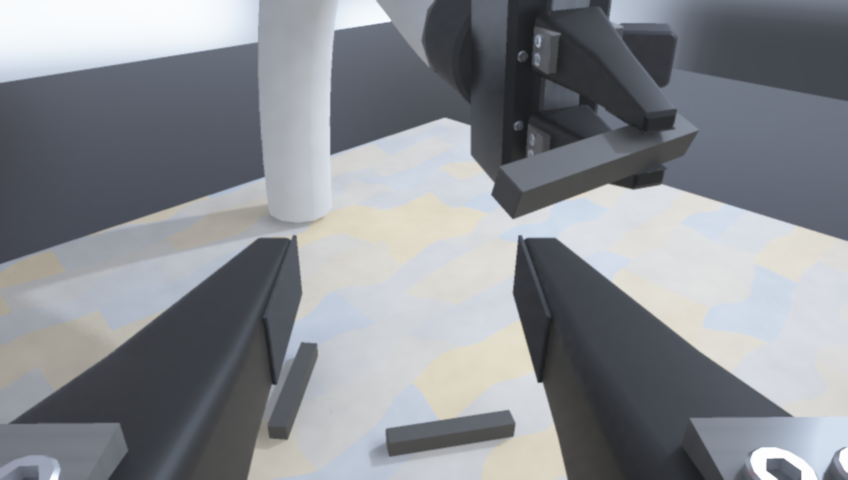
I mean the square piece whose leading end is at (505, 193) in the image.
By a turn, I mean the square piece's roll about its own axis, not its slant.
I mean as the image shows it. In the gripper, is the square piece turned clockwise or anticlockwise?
clockwise
